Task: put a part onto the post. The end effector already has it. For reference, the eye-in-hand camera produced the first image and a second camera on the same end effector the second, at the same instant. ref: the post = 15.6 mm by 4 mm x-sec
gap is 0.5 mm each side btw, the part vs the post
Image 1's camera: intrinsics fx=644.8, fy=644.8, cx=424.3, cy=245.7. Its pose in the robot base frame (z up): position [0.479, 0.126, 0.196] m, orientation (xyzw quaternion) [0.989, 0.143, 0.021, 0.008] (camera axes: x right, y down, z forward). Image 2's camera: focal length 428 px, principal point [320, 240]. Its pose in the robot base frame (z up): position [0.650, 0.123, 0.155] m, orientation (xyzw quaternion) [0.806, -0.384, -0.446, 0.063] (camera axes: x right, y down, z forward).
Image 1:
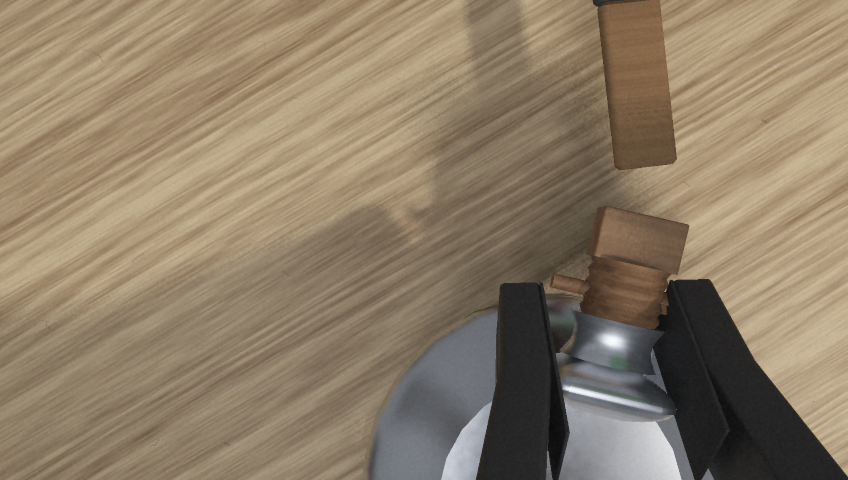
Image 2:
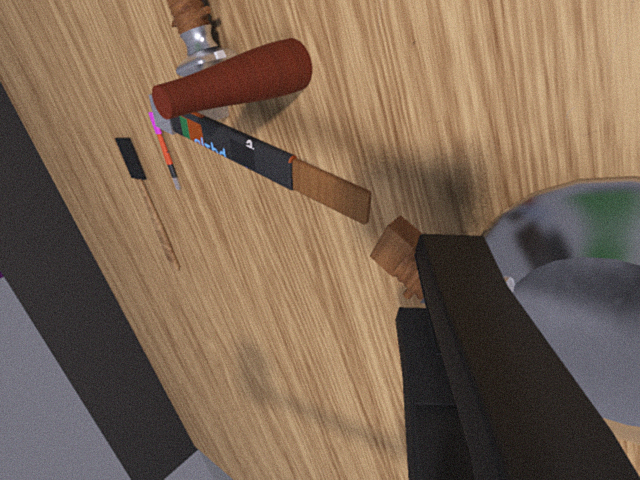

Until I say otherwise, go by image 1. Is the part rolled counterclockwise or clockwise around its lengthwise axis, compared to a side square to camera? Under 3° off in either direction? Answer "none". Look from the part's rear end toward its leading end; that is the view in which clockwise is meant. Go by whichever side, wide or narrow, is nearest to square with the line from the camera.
clockwise
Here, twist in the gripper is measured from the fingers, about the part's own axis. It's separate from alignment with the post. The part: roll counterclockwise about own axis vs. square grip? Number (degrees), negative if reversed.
1
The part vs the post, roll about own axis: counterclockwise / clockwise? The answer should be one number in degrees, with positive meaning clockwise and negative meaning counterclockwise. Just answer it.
-4
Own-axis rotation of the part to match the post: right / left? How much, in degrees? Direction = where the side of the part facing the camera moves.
4° right
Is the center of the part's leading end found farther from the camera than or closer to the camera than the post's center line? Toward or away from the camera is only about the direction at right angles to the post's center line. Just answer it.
closer
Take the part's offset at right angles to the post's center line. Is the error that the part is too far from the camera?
No
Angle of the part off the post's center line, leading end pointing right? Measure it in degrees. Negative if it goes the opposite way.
19
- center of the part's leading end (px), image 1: [642, 215]
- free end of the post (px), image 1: [646, 167]
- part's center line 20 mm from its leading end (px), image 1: [623, 295]
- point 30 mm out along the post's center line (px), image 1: [659, 285]
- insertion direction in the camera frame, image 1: [-0.12, -0.99, -0.03]
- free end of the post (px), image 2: [368, 209]
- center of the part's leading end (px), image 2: [384, 236]
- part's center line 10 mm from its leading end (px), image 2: [404, 253]
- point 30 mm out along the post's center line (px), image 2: [436, 240]
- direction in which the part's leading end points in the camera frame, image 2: [-0.70, -0.66, 0.28]
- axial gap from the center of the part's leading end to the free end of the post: 11.8 mm
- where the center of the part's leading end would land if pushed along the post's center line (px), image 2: [359, 223]
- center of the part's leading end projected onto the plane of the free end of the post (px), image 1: [637, 166]
